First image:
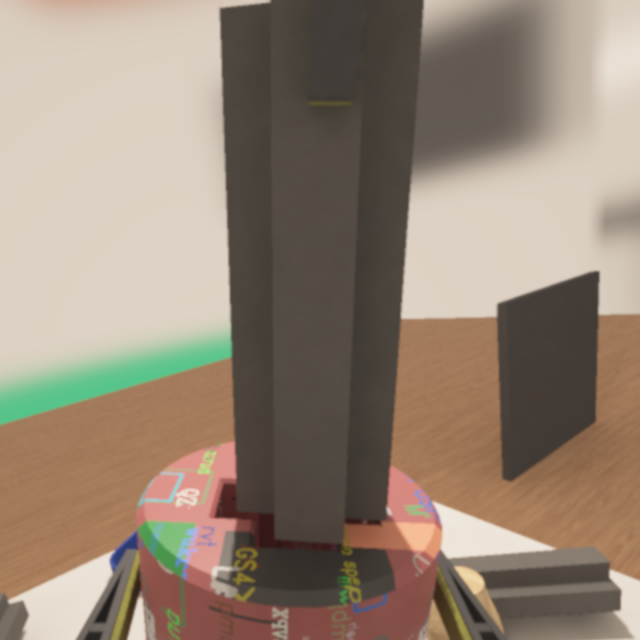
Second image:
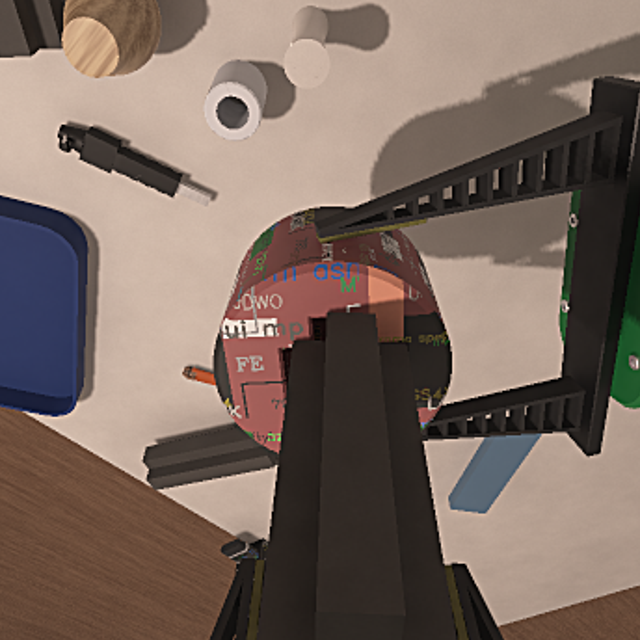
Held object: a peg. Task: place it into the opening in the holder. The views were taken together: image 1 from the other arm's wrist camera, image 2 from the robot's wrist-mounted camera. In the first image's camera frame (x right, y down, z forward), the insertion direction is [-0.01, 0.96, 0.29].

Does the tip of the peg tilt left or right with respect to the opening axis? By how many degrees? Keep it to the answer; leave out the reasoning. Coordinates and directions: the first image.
right, 2.0°

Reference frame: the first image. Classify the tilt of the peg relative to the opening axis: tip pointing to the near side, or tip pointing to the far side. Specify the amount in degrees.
near side, 0.7°

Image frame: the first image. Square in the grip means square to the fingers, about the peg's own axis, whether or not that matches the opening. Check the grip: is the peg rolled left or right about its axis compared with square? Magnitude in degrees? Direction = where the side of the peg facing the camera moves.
0.0°

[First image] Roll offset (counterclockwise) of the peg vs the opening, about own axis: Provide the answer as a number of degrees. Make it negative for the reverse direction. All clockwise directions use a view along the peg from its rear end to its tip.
-5.1

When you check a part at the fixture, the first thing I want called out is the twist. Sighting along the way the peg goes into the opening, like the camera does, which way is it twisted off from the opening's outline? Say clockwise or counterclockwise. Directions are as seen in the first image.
clockwise
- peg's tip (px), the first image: (310, 500)
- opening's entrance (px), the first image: (293, 499)
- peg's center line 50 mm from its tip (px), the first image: (314, 279)
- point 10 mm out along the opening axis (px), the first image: (294, 461)
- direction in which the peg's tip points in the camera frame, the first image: [0.02, 0.96, 0.28]
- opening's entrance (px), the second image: (344, 371)
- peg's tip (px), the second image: (348, 361)
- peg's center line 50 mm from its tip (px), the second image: (351, 483)
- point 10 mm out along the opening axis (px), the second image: (344, 390)
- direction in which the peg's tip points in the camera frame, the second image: [0.04, -0.57, 0.82]
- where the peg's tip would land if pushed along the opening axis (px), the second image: (348, 360)
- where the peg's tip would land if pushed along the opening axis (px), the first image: (310, 503)
